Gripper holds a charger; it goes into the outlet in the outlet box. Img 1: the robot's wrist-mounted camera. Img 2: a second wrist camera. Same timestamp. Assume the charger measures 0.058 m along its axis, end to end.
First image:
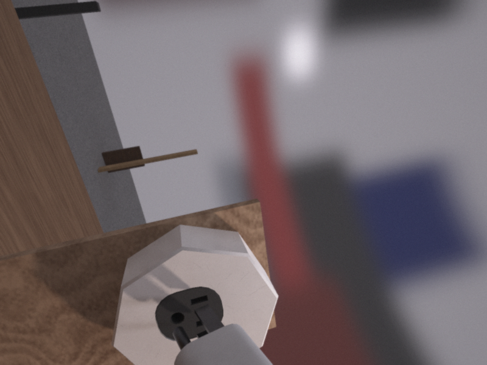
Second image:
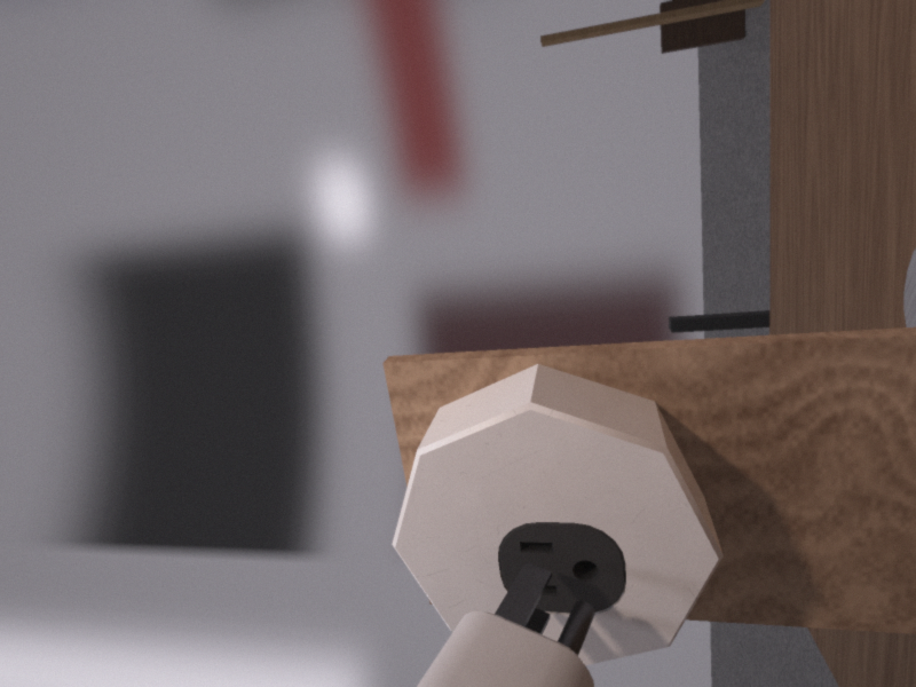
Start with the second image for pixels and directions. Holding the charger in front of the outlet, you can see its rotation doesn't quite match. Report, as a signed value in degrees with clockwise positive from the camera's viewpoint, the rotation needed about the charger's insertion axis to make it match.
-7 degrees
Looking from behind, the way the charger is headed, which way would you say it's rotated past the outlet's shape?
Clockwise.
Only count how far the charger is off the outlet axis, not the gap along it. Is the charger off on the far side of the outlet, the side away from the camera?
Yes
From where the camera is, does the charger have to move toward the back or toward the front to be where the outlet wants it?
front
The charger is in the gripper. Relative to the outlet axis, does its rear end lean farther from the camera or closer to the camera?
Farther
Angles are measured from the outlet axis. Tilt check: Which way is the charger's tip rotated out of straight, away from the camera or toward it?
The tip is rotated 2° toward the camera.
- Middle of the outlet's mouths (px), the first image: (190, 314)
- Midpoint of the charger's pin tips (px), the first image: (191, 325)
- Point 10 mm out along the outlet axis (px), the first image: (191, 331)
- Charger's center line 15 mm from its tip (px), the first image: (205, 349)
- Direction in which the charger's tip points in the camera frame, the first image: [-0.52, -0.22, 0.83]
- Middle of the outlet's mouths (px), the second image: (560, 570)
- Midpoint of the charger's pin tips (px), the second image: (559, 598)
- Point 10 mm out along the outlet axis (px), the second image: (559, 602)
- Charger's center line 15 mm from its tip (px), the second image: (534, 650)
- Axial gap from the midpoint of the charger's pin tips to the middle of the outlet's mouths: 0.0075 m
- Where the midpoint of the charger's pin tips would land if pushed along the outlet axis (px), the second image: (561, 573)
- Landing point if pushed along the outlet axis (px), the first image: (189, 312)
